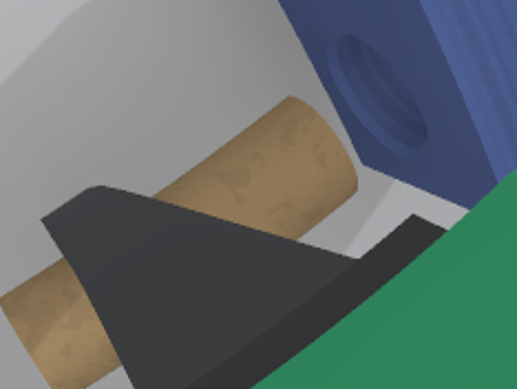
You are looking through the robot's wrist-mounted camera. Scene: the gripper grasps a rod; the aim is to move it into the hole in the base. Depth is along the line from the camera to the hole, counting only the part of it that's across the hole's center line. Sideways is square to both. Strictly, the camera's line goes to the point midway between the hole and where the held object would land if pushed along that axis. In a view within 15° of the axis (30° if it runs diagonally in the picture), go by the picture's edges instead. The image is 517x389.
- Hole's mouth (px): x=375, y=96
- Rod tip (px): x=320, y=146
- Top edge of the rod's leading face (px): x=285, y=98
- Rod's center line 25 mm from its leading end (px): x=208, y=231
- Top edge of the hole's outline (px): x=334, y=43
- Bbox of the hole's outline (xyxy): [331, 39, 422, 152]
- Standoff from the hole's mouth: 11.9 mm
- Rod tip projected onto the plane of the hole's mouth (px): x=368, y=105
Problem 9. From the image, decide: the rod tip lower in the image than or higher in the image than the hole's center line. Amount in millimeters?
0.3 mm lower
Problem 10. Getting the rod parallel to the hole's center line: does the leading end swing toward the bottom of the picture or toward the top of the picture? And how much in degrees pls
0.9° up
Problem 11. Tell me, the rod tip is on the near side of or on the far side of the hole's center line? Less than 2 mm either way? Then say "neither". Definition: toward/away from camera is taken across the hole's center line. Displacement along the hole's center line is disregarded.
Far side
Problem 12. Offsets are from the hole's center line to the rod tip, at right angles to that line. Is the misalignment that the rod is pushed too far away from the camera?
Yes
